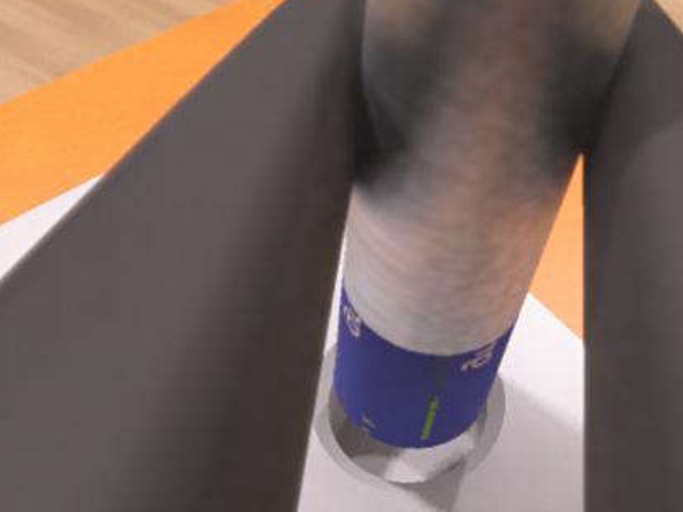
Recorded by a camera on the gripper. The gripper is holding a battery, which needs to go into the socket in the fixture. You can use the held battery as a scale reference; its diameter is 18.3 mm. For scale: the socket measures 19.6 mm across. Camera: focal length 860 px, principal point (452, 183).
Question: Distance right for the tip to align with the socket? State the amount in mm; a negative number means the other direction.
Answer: -0.2
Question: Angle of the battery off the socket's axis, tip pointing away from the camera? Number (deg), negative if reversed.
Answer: -1
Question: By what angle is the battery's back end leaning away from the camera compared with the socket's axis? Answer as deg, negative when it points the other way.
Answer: 1
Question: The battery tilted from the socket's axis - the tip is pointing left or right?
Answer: left
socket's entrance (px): (408, 396)
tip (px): (411, 375)
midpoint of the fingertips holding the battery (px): (481, 26)
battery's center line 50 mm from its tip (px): (488, 48)
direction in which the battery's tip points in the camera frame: [-0.15, 0.65, 0.75]
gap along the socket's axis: 5.1 mm
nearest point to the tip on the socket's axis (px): (410, 376)
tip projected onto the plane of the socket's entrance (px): (410, 395)
